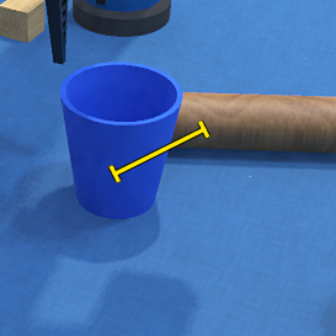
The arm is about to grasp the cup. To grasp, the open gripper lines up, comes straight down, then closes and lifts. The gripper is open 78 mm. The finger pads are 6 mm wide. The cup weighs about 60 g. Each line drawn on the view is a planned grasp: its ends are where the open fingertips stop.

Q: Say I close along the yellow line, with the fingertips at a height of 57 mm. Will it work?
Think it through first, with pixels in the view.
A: Open fingertips: (114, 173) and (204, 129)
Way in: clear.
The fingers overlap it by 25 mm from their tips.
They meet a corner or a slope.
That's too steep for friction to hold.
Answer: No.
